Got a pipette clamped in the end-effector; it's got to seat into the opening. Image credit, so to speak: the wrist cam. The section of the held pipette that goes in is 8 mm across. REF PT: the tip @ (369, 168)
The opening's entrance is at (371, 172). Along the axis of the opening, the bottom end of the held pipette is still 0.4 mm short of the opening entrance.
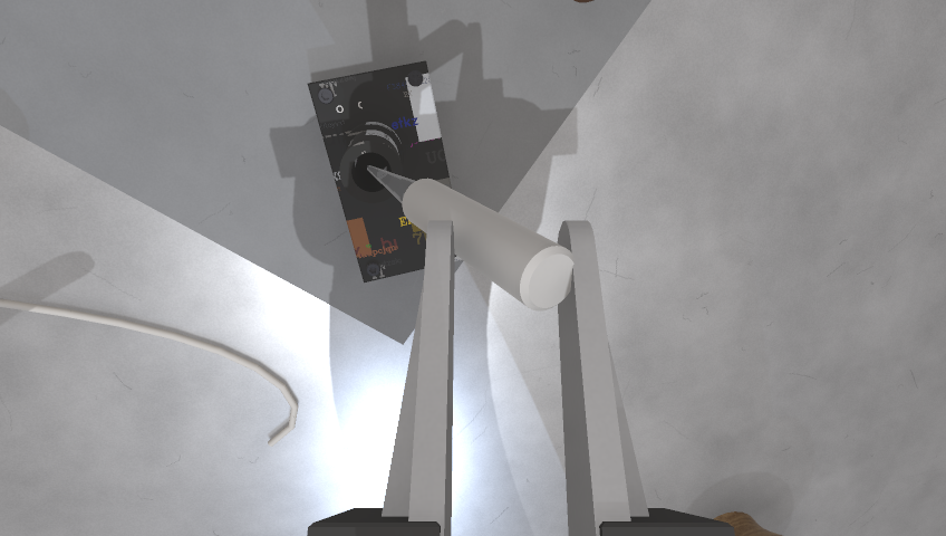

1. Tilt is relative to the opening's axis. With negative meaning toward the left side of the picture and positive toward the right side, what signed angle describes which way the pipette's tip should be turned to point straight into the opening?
+20°

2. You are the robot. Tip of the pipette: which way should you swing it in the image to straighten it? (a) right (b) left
a

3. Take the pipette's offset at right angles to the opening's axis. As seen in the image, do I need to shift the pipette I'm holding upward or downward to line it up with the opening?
downward

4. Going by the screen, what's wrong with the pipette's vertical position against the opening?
It's high

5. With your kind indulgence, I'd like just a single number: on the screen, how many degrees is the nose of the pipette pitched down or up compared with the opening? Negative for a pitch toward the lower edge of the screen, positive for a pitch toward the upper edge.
+4°

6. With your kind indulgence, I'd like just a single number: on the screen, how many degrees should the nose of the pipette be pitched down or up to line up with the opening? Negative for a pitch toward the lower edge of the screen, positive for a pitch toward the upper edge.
-4°
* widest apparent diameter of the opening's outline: 41 px
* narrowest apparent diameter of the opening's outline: 39 px
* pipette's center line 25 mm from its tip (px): (401, 187)
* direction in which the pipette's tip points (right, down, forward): [-0.49, -0.37, 0.79]
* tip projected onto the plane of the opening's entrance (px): (369, 167)
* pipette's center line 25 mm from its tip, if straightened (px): (367, 182)
